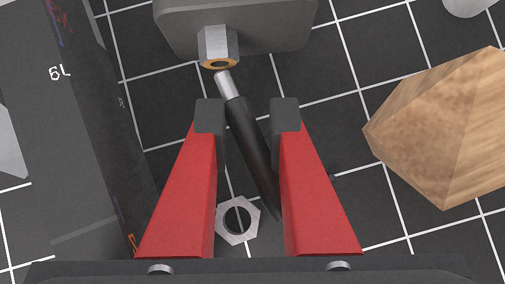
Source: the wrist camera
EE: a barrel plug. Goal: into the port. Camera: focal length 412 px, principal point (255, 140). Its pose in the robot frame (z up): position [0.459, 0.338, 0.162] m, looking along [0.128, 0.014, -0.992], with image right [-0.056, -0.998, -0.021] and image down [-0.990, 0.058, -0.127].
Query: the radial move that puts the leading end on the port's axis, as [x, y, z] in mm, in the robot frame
[0.0, 0.0, -0.1]
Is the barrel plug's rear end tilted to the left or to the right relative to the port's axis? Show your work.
Leading end at (220, 72)
30 mm back along its center line: (256, 155)
If it were straight, that would be at (227, 162)
The difference has a component of 29.4 px to the right
At about 3.1 px/mm, that's 29.4 / 3.1 = 9.5 mm
Its rear end leans asin(9.5 / 30) = 18° that way, so its leading end points to the left
Final answer: right
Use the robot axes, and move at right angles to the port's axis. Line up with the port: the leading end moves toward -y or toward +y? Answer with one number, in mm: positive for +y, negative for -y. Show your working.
Move to the right ≈ 0.0 mm, along [0.04, -1.00, -0.08]
Move away from the viewer ≈ 0.1 mm, along [0.00, 0.08, -1.00]
y: 0.0 × -1.0 + 0.1 × 0.08 = 0.0 mm
Final answer: 0.0
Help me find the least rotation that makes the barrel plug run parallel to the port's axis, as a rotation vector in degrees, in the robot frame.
[0, 2, -18]
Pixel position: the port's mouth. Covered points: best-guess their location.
(219, 63)
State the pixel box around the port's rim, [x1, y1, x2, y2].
[210, 60, 229, 66]
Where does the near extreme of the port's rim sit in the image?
(219, 60)
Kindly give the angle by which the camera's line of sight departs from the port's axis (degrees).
72
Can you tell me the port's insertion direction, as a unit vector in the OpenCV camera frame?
[-0.09, -0.99, 0.13]
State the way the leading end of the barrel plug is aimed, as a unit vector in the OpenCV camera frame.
[-0.40, -0.91, 0.08]
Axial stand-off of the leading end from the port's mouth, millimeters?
2.8 mm
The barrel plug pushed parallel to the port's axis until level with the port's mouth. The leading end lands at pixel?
(219, 63)
